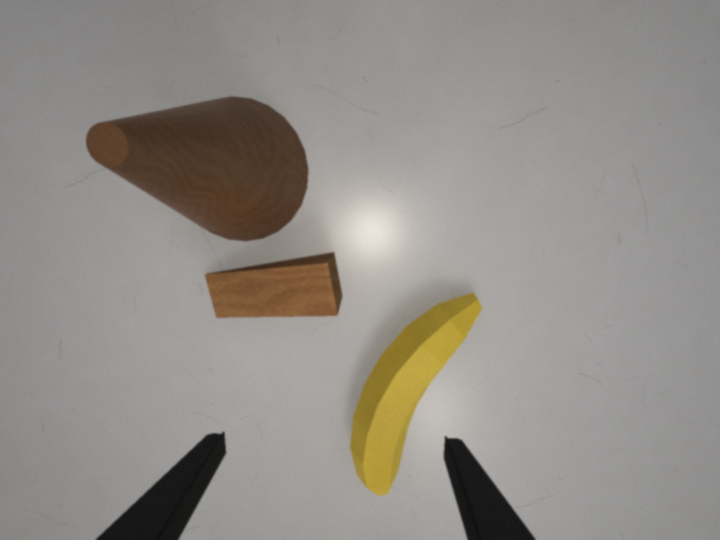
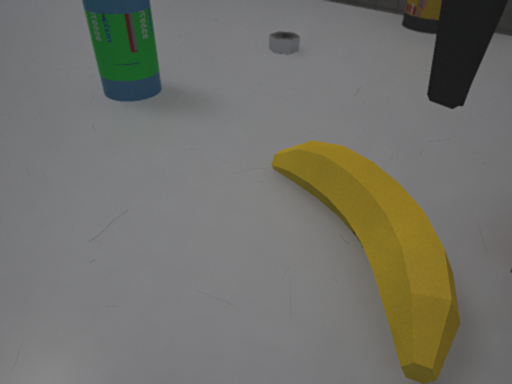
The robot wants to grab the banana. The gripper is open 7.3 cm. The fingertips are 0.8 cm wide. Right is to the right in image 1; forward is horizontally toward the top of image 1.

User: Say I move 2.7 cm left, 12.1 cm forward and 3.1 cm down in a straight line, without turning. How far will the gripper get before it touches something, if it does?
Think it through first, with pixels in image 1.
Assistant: Path of the gripper's tip: [334, 444] to [261, 81]
Height above the table: 7.2 cm to 4.1 cm
After 7.8 cm, a finger hits the cone at [181, 206].
Answer: About 7.8 cm
